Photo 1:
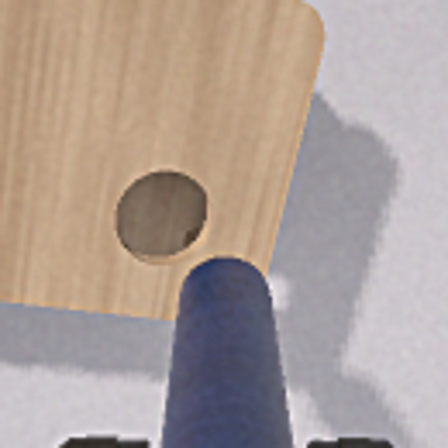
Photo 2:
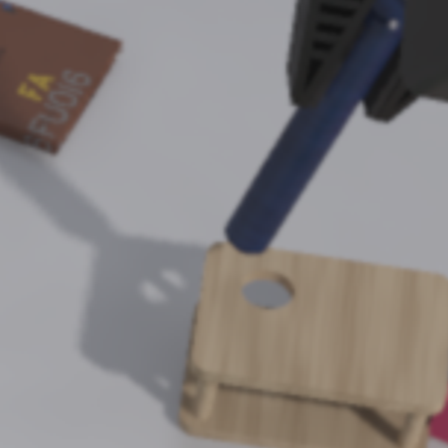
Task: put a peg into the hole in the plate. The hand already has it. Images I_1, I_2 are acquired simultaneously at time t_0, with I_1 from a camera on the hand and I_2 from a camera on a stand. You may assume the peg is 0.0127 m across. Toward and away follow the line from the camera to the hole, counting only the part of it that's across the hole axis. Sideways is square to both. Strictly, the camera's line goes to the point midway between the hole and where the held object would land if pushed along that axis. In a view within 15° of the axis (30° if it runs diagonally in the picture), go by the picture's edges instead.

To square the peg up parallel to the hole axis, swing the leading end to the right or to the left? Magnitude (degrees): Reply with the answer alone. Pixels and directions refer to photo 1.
9° left
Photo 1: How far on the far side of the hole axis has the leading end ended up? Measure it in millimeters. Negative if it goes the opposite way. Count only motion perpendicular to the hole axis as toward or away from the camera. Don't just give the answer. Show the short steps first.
Photo 1: leading end at (225, 298), hole at (164, 219)
Photo 2: leading end at (245, 238), hole at (267, 289)
Let g be the gap along the axis, d the offset away from photo 1's camera, and s the offset to the right in photo 1
s ≈ 2.1 mm
In photo 1 it looks 13.2 mm out along the axis: 0.36 g + 0.93 d - 0.02 s = 13.2
In photo 2 it looks 11.3 mm out along the axis: 0.71 g + 0.51 d - 0.49 s = 11.3
Solving: g = 9.9 mm, d = 10.4 mm
Answer: +10.4
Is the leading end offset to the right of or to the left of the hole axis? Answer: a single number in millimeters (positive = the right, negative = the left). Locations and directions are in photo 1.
+2.1
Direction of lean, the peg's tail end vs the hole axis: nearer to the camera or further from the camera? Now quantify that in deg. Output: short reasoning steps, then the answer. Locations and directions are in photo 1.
Leading end at (225, 298)
30 mm back along its center line: (226, 389)
If it were straight, that would be at (286, 406)
The difference has a component of 39.7 px nearer to the camera
At about 7.59 px/mm, that's 39.7 / 7.59 = 5.2 mm
Its tail end leans asin(5.2 / 30) = 10° that way, so its leading end points further from the camera
Answer: 10° nearer
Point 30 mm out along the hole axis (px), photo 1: (210, 306)
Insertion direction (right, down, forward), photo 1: [-0.26, -0.50, 0.83]
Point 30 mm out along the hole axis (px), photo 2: (288, 205)
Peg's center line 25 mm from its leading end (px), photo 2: (285, 174)
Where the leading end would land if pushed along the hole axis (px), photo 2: (238, 266)
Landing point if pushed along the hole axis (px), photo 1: (209, 271)
